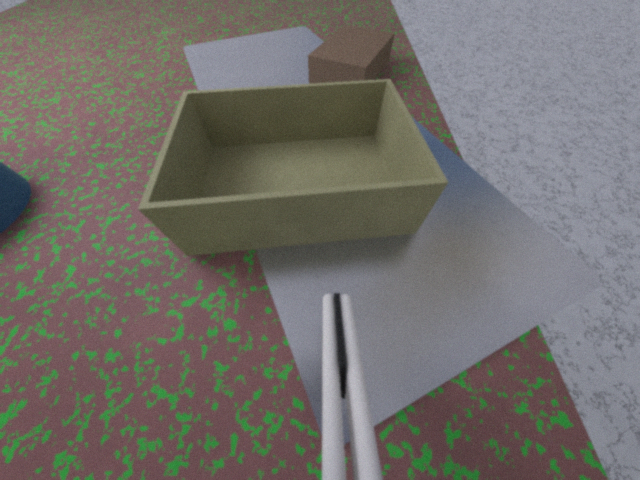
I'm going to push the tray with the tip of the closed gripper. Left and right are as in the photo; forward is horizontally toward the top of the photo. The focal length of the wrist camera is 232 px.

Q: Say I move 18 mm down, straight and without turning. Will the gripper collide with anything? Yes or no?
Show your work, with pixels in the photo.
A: Path of the gripper's tip: (336, 306) to (334, 315)
Height above the table: 34 mm to 16 mm
Nothing is in the way.
Answer: No

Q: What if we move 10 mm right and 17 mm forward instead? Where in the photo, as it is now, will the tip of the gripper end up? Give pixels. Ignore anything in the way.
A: (353, 274)

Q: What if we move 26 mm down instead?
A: (333, 318)
